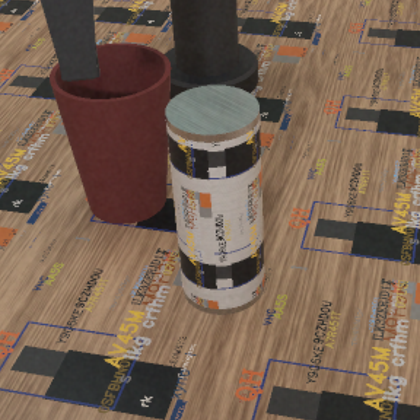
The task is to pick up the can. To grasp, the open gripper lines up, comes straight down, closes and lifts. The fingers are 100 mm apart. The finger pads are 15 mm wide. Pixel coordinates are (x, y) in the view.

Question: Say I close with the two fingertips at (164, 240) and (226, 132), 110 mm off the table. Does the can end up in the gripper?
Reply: No.
